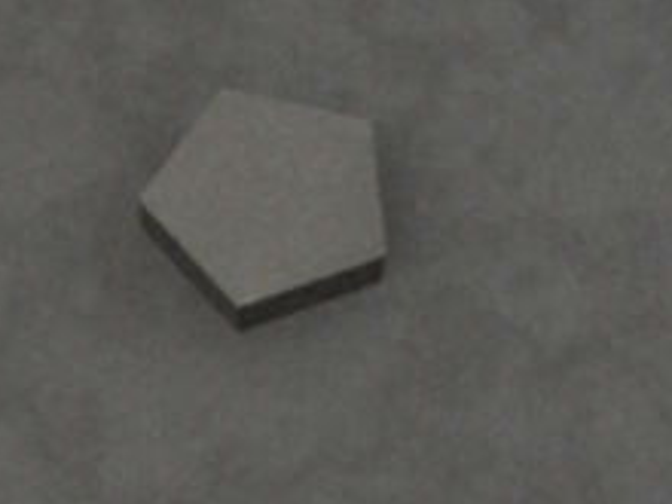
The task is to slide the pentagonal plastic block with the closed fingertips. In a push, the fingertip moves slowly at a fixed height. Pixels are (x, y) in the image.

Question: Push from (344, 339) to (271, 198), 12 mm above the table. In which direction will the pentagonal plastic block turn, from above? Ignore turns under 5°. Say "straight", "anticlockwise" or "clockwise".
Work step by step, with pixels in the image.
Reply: In the image, it goes mostly up.
The center of mass is at (270, 206). Projected to the push's height, it's at (270, 199).
The push's line passes through the center of mass.
Pushing up, through the center of mass, slides it with almost no turn.
Answer: straight
